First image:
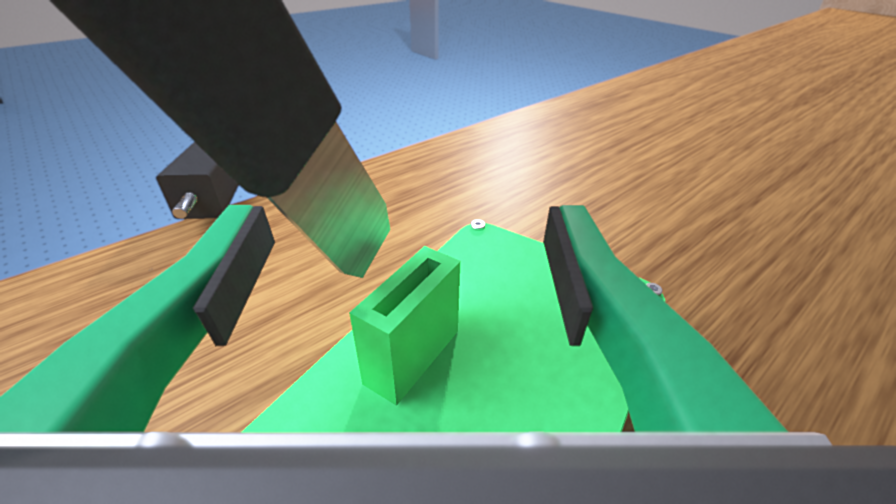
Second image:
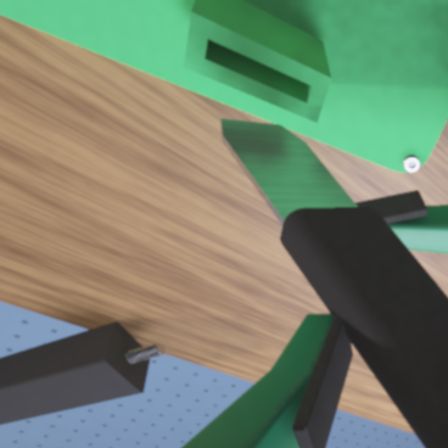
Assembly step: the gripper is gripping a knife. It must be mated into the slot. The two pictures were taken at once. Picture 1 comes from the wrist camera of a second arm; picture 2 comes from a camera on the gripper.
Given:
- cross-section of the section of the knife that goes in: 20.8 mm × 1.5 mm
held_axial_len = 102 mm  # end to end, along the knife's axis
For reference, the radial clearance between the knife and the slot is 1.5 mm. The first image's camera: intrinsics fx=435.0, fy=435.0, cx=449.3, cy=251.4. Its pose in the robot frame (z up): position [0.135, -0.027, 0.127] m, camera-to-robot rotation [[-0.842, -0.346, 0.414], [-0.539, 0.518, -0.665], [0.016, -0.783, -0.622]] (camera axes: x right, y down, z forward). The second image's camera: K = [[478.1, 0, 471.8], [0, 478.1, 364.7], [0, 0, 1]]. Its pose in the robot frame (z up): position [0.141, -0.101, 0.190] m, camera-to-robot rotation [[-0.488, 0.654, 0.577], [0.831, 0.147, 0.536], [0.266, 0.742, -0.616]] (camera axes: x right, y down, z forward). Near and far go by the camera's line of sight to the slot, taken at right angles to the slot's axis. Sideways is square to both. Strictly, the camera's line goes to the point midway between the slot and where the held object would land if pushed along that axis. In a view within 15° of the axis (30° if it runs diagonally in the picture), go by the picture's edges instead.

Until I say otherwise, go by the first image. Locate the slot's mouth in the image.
(408, 284)
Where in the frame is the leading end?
(375, 253)
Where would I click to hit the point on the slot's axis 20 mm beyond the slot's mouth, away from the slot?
(405, 220)
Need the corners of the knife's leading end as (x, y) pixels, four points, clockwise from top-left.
(388, 229), (390, 229), (362, 278), (360, 277)
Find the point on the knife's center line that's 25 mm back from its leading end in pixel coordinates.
(332, 195)
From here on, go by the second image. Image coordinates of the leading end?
(251, 123)
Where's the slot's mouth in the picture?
(260, 73)
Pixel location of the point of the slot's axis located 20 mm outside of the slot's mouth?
(260, 106)
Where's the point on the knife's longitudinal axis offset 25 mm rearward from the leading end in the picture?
(299, 184)
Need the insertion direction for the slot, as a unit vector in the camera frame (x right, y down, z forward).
[-0.27, -0.74, 0.62]
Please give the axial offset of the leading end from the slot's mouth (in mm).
6
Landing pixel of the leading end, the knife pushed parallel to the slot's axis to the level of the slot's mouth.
(252, 112)
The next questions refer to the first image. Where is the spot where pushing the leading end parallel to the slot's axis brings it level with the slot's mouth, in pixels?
(377, 270)
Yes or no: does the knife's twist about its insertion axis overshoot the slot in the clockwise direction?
No
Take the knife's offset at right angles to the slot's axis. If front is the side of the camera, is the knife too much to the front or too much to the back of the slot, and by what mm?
Too much to the back, 7 mm.
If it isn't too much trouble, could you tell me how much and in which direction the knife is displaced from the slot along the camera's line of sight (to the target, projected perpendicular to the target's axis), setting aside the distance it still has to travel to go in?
7 mm away from the camera
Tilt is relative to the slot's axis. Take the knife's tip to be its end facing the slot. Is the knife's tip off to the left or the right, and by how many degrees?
The right, 17°
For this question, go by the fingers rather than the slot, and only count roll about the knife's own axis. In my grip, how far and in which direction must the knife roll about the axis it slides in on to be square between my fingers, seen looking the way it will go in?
33° counterclockwise
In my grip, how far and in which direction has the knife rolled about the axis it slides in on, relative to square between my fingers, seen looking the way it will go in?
33° clockwise
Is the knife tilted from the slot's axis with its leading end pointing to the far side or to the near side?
Far side
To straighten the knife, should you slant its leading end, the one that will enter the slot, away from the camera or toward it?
toward
